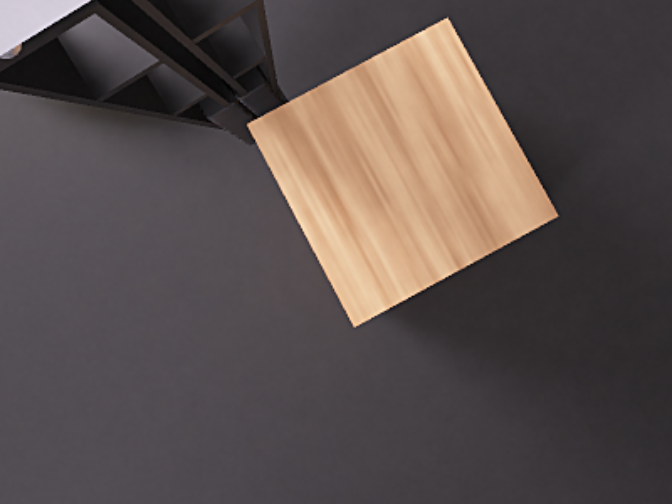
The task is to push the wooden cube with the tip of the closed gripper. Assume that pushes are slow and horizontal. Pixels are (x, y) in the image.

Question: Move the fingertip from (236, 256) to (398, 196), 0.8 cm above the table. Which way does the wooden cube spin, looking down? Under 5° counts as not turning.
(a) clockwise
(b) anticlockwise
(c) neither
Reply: c
